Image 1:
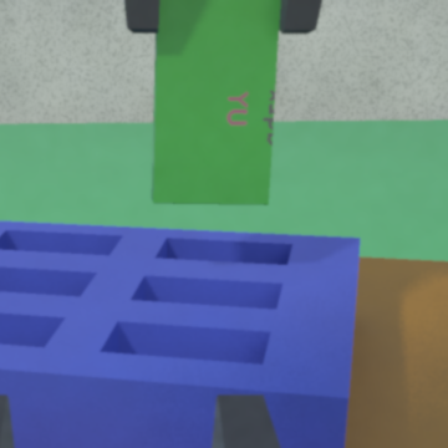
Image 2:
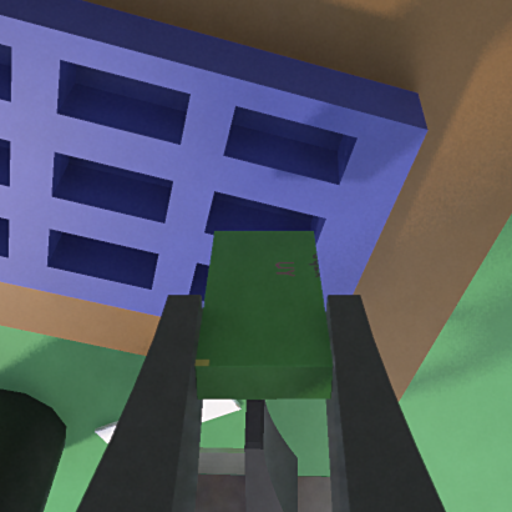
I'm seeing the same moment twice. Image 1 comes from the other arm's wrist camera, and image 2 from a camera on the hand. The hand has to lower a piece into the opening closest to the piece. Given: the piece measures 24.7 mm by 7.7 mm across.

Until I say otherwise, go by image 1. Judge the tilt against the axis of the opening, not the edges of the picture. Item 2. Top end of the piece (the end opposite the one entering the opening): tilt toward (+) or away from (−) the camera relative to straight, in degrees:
-11°

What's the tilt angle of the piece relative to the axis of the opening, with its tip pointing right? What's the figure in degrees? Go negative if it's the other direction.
-2

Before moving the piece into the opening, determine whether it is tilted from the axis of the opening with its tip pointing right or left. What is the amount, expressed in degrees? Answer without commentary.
left, 2°

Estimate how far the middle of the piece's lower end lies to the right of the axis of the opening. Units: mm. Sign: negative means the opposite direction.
0.2

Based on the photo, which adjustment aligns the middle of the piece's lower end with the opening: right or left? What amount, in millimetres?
left, 0.2 mm

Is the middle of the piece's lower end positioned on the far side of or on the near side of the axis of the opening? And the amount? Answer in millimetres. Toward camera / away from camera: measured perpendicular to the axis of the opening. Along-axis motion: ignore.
far side, 7.2 mm

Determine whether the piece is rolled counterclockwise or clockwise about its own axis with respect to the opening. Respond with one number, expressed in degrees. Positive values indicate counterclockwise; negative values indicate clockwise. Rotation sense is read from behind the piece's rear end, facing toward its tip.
15
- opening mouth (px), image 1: [207, 291]
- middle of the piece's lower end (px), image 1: [209, 202]
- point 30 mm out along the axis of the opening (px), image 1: [208, 155]
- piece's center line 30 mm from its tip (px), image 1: [215, 56]
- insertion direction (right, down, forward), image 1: [0.03, 0.89, 0.46]
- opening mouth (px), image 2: [264, 225]
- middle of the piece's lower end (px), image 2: [264, 244]
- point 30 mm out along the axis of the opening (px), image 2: [258, 297]
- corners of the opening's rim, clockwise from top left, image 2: [214, 191], [326, 218], [311, 258], [204, 232]
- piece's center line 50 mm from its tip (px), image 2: [264, 365]
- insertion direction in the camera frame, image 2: [0.04, -0.65, 0.76]
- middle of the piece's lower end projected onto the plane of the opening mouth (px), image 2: [267, 204]
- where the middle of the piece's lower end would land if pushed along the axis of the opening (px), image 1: [208, 279]

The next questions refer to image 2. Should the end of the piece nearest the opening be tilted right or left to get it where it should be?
right

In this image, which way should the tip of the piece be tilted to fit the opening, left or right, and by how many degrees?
Right, 2 degrees
